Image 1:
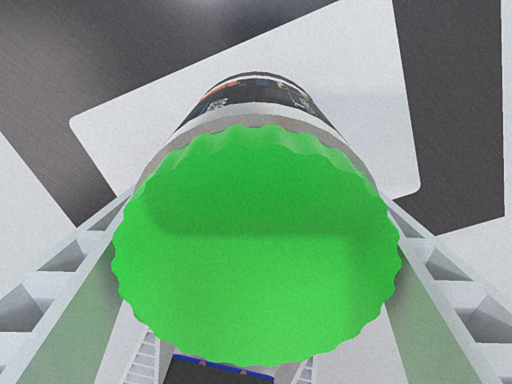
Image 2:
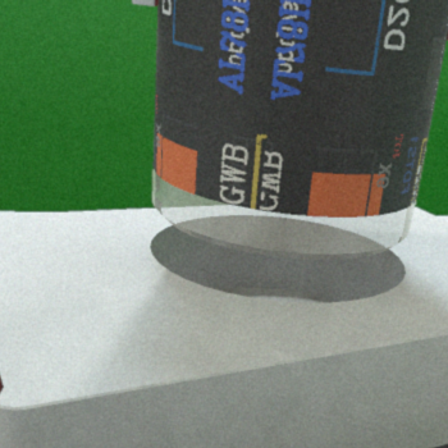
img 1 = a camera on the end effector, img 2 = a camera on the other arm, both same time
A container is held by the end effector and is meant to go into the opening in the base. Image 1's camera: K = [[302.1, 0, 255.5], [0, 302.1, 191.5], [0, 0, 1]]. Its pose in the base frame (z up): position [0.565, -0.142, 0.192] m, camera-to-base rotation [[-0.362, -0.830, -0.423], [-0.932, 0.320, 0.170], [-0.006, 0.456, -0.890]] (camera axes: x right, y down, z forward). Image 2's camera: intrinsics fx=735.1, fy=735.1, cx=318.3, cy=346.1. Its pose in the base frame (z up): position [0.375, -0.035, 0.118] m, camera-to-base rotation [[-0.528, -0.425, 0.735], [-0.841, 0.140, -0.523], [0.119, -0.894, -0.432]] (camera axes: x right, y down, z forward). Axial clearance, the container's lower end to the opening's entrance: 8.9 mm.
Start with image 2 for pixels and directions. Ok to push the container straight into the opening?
Yes. It's lined up and straight, so push it straight in.
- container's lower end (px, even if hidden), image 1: (255, 150)
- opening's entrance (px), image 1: (256, 144)
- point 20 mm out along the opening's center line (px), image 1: (256, 160)
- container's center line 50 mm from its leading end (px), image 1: (256, 210)
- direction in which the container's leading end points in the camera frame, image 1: [0.00, -0.47, 0.89]
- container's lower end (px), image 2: (282, 217)
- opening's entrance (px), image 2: (279, 252)
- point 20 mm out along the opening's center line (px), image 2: (288, 172)
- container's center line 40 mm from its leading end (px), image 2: (302, 40)
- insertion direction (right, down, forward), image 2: [-0.12, 0.89, 0.43]
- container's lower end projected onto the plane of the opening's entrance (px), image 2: (279, 252)
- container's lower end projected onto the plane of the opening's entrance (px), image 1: (256, 143)
